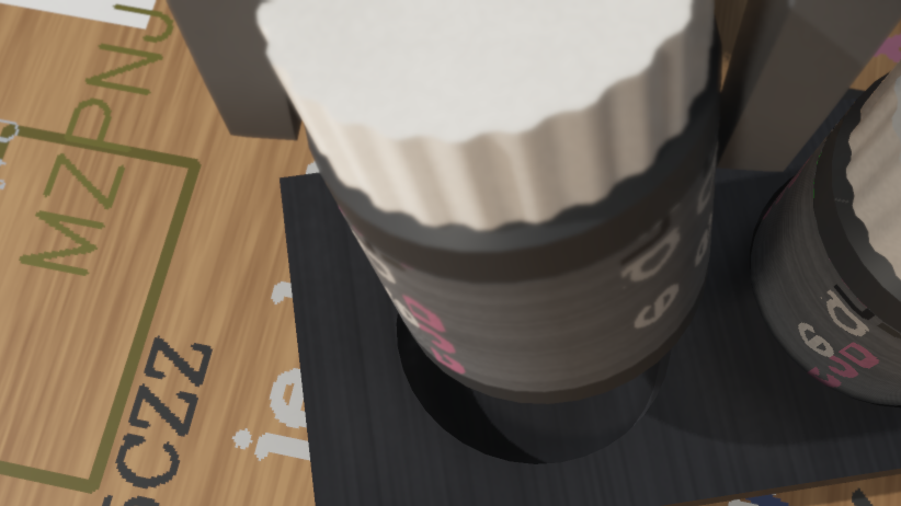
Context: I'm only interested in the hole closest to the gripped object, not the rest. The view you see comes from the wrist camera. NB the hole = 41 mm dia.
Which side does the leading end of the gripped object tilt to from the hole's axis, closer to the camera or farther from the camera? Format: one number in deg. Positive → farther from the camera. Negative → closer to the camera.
-4.9
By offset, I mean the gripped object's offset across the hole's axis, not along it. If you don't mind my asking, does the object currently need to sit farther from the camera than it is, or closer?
closer
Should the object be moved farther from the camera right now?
No
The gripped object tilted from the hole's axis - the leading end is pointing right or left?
Right
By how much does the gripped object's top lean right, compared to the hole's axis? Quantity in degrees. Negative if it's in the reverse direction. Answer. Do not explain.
-14.6
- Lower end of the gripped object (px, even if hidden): [549, 266]
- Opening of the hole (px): [533, 326]
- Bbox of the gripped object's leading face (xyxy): [415, 154, 690, 393]
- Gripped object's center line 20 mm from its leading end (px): [528, 176]
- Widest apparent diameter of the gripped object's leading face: 277 px
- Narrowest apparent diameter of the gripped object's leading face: 237 px
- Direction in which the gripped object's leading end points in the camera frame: [0.22, 0.44, 0.87]
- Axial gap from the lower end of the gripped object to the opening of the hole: 21 mm
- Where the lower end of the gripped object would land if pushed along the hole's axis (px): [533, 315]
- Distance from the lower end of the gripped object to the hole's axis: 2 mm
